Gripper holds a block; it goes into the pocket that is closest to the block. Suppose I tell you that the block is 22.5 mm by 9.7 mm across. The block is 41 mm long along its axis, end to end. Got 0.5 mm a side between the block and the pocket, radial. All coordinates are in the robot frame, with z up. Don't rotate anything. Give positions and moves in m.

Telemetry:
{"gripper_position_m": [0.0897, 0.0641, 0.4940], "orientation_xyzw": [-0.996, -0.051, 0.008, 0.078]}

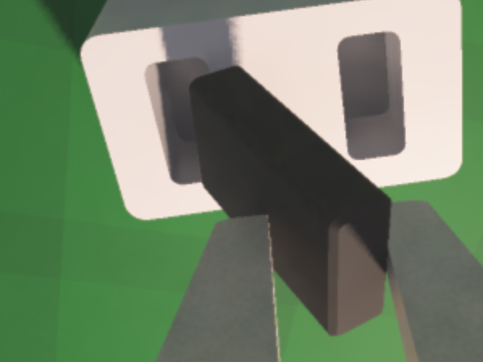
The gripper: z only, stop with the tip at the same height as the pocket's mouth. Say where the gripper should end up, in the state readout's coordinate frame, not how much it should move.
[0.0897, 0.0641, 0.4906]
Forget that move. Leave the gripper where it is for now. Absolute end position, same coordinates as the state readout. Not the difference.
[0.0897, 0.0641, 0.4940]
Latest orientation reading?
[-0.996, -0.051, 0.008, 0.078]
